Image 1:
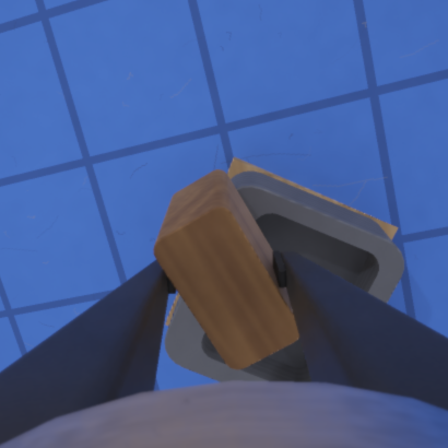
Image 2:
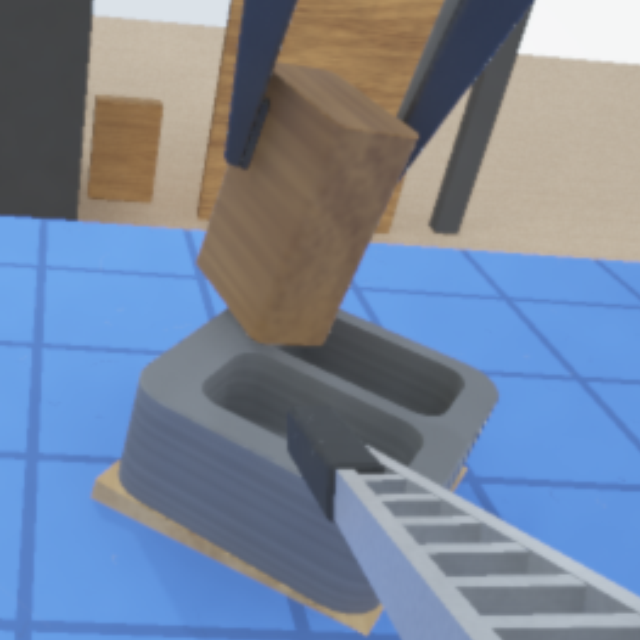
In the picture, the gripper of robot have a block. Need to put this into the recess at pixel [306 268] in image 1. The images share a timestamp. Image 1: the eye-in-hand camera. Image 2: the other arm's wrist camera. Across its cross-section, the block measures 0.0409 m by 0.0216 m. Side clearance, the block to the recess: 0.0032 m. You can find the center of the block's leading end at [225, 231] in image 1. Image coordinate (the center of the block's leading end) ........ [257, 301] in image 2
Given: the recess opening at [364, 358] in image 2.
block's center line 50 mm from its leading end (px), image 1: [228, 287]
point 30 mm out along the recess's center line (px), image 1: [315, 303]
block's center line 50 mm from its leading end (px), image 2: [331, 112]
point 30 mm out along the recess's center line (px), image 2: [409, 247]
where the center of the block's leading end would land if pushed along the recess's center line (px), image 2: [255, 305]
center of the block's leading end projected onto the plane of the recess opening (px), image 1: [225, 230]
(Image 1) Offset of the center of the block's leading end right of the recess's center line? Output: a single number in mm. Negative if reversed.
-27
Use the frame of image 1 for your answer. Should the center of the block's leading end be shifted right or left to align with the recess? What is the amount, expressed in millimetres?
right, 27 mm
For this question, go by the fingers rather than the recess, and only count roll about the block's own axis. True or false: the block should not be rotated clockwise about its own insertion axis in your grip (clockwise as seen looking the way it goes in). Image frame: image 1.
False
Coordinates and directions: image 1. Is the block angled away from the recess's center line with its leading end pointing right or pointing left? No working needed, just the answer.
left
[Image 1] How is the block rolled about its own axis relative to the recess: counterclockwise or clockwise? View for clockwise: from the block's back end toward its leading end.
clockwise
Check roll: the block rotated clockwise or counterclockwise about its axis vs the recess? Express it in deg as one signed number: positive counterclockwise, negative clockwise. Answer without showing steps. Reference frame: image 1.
-37
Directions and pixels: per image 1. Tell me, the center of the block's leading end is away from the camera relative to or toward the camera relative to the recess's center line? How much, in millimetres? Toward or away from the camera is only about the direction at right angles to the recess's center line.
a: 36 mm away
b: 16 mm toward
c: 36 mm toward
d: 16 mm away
b
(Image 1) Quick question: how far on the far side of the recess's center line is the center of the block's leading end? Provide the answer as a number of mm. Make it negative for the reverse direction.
-16
